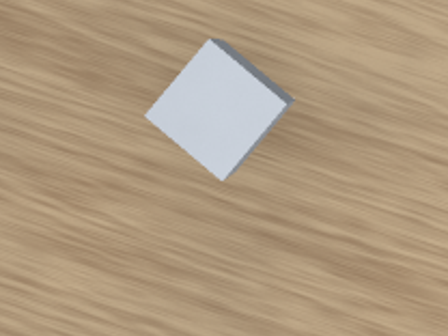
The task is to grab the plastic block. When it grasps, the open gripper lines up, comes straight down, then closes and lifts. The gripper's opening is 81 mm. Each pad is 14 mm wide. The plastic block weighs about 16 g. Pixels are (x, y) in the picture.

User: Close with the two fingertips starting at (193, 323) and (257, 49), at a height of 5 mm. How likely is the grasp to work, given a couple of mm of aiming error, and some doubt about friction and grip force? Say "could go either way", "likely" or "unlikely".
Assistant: likely
